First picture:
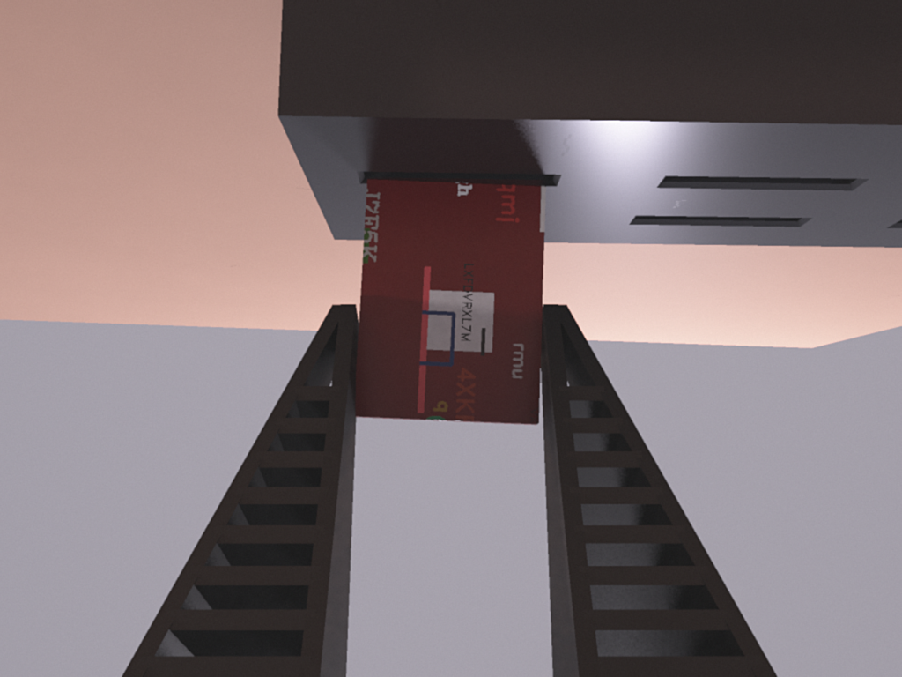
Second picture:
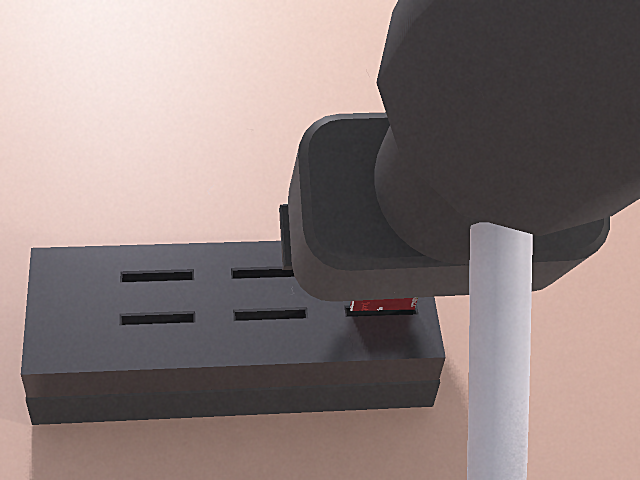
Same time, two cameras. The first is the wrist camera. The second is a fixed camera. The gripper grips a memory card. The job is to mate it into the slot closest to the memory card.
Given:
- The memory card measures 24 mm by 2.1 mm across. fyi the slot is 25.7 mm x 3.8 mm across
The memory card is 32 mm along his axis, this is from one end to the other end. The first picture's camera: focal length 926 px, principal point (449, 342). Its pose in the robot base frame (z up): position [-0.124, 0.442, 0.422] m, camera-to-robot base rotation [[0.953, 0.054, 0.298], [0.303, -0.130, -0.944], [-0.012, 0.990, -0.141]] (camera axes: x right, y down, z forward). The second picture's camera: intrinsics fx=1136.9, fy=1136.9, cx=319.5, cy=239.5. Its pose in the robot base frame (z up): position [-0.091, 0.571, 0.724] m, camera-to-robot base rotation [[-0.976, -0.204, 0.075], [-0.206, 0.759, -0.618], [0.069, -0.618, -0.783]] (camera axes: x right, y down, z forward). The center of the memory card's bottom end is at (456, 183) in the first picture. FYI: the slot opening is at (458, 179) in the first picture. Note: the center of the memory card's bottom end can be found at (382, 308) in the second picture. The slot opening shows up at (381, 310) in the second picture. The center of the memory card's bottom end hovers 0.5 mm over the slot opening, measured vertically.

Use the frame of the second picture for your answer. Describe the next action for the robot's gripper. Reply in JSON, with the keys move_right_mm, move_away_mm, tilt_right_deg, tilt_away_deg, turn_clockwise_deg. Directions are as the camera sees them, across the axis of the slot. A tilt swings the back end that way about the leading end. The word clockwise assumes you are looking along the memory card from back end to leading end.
{"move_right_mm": -0.2, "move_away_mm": -0.5, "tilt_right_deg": -2, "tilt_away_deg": -1, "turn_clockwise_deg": 0}
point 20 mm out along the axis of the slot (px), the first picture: (457, 325)
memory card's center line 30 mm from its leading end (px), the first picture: (446, 405)
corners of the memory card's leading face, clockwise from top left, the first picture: (367, 177), (546, 185), (544, 190), (368, 182)
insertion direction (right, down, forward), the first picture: [0.01, -0.99, 0.14]
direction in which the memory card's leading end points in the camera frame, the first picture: [0.04, -0.99, 0.14]
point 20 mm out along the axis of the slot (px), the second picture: (387, 277)
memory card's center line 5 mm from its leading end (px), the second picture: (384, 300)
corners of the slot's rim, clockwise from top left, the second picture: (346, 306), (415, 304), (416, 313), (347, 315)
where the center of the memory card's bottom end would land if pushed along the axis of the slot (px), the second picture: (382, 308)
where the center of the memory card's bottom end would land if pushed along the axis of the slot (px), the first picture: (456, 180)
